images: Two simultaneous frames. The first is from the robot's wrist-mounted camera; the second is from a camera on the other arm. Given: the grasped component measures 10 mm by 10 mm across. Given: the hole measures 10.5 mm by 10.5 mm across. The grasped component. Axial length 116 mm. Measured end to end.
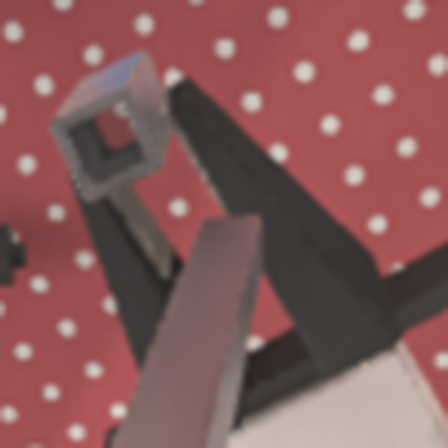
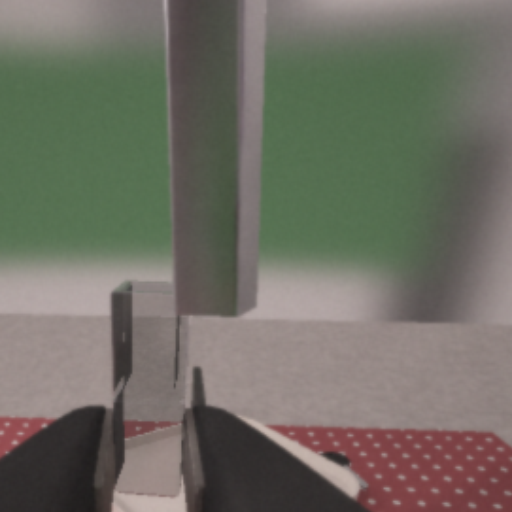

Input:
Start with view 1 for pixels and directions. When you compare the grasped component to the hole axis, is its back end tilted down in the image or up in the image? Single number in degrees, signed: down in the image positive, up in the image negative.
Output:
0

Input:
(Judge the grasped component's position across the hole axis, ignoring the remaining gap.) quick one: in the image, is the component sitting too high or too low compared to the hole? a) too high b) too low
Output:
b

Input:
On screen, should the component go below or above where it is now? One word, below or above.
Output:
above

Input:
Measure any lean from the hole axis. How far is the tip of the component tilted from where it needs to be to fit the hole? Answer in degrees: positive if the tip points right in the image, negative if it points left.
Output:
+4°

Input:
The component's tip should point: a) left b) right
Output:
a

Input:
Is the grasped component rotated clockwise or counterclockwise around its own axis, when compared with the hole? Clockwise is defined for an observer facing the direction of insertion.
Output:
Clockwise

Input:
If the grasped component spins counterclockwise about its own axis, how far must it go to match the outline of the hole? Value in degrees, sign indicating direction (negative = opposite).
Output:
20

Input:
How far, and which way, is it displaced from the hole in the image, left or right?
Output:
22 mm right
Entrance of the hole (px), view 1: (106, 145)
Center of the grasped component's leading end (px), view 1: (232, 245)
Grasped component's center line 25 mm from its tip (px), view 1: (219, 290)
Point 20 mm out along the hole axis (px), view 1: (93, 173)
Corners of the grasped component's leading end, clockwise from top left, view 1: (201, 218), (260, 215), (263, 272), (205, 275)
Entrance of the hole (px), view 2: (153, 286)
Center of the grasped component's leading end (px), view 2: (216, 310)
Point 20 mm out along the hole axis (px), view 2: (154, 174)
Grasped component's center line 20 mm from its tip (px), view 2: (216, 162)
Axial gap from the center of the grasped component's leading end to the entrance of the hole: 1 mm
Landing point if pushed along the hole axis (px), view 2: (216, 314)
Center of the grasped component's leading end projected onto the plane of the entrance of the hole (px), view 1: (232, 244)
